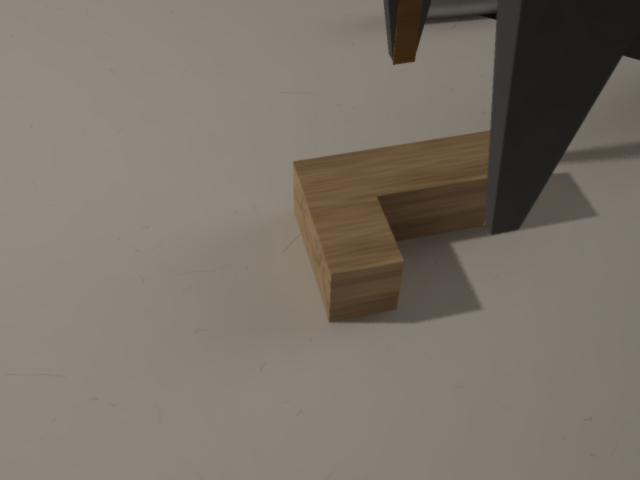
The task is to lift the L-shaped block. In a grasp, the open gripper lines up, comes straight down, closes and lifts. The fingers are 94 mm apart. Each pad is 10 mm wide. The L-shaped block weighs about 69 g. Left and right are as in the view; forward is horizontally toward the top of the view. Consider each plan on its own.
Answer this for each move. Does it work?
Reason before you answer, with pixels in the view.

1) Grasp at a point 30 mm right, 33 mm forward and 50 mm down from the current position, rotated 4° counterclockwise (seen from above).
Open fingertips: [443, 111] and [539, 247]
Their height above the table: 14 mm
Way in: clear.
The fingers overlap it by 17 mm from their tips.
Width at the pads: 28 mm
Once gripped, the pads press on it head-on.
Weight: about 69 g
Center of mass: [394, 208], 50 mm horizontally from the middle of where it's gripped
The pads can hold that.
Answer: Yes.

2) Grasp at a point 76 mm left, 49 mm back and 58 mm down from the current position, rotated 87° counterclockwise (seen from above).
Open fingertips: [120, 348] and [361, 310]
Their height above the table: 6 mm
Way in: a finger hits the L-shaped block at [365, 269].
Answer: No.

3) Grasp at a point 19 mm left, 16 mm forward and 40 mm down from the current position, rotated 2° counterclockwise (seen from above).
Open fingertips: [349, 114] and [424, 261]
Their height above the table: 24 mm
Way in: clear.
The fingers overlap it by 7 mm from their tips.
Width at the pads: 28 mm
Once gripped, the pads press on it head-on.
Weight: about 69 g
Center of mass: [394, 208], 10 mm horizontally from the middle of where it's gripped
The pads can hold that.
Answer: Yes.

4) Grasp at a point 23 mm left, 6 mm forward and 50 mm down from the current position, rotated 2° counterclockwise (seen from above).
Open fingertips: [340, 144] and [414, 297]
Their height above the table: 14 mm
Way in: clear.
The fingers overlap it by 17 mm from their tips.
Width at the pads: 64 mm
Once gripped, the pads press on it head-on.
Weight: about 69 g
Center of mass: [394, 208], 14 mm horizontally from the middle of where it's gripped
The pads can hold that.
Answer: Yes.

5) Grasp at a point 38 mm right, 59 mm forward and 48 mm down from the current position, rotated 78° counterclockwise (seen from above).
Open fingertips: [398, 135] and [593, 131]
Their height above the table: 16 mm
Way in: clear.
Between the pads: nothing. They close 9 mm to the side of it.
Answer: No.
